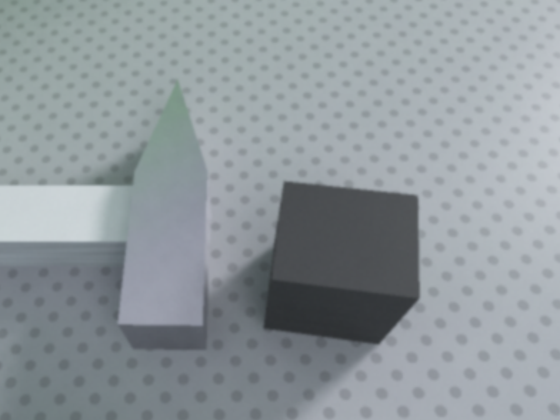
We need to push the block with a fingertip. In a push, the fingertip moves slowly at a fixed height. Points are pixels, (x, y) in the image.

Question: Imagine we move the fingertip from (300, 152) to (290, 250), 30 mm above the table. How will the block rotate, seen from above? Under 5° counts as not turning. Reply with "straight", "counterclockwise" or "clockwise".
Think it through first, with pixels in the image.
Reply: In the image, it goes mostly down.
The center of mass is at (334, 267). Projected to the push's height, it's at (337, 259).
The push's line passes left of the center of mass.
Pushing down, left of the center of mass, turns it counterclockwise.
Answer: counterclockwise
